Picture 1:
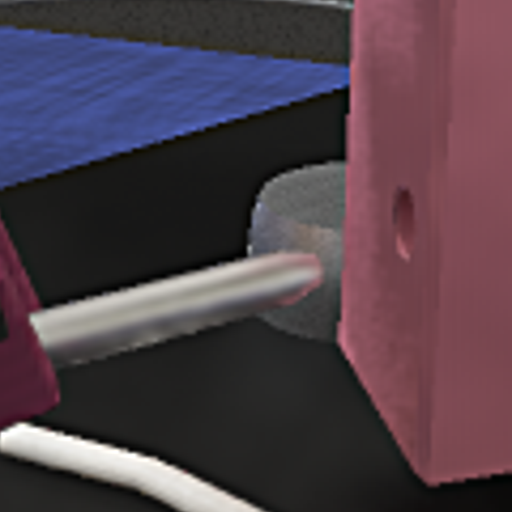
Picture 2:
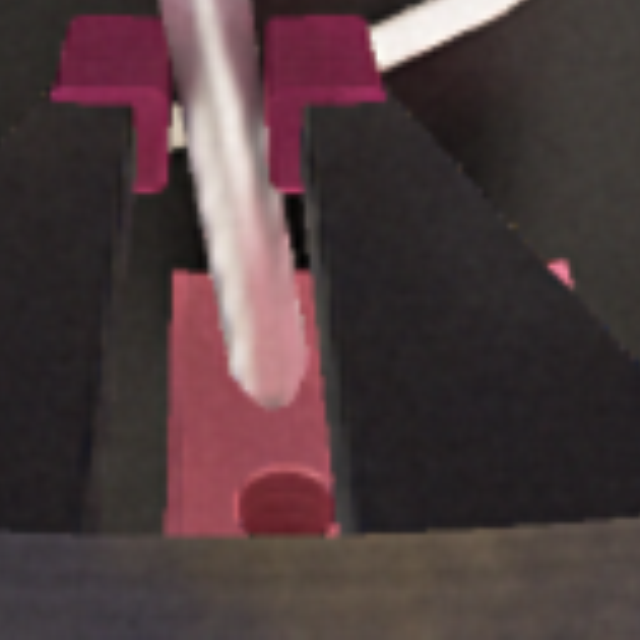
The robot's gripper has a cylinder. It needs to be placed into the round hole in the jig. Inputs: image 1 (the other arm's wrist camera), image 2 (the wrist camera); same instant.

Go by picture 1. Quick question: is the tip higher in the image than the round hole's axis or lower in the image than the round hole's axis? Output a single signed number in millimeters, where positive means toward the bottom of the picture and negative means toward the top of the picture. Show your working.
Tip at (317,268), round hole at (403,221)
Gap along the axis ≈ 10.3 mm
Pushed straight in, it lands at (404,260)
Its miss has a component of 39.3 px toward the bottom of the picture
Scale that way ≈ 8.47 px/mm
Offset = 39.3 / 8.47 = 4.6 mm
Final answer: 4.6
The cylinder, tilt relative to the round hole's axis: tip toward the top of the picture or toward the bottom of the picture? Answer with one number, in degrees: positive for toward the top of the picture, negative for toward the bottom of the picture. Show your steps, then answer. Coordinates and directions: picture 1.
Tip at (317,268)
20 mm back along its center line: (138,316)
If it were straight, that would be at (131,285)
The difference has a component of 30.9 px toward the bottom of the picture
At about 9.31 px/mm, that's 30.9 / 9.31 = 3.3 mm
Its back end leans asin(3.3 / 20) = 9° that way, so its tip points toward the top of the picture
Final answer: 9
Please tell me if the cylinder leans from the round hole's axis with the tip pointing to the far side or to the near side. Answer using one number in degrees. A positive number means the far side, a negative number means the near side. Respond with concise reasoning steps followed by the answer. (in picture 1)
If it were straight, the cylinder would be seen about 77° from end-on
It's seen about 73° from end-on
Its back end leans 77 - 73 = 4° to the near side, so its tip points to the far side
Final answer: 4
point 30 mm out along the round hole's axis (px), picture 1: (133,242)
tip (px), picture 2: (274,394)
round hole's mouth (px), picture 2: (286,504)
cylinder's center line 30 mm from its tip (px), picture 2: (224,114)
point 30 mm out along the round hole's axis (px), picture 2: (296,281)
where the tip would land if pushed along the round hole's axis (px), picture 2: (272,463)
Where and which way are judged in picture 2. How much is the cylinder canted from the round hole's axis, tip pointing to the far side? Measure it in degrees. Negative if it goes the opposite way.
-7
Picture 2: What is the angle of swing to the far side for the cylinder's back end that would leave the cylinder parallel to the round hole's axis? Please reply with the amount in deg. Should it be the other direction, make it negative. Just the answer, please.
-7
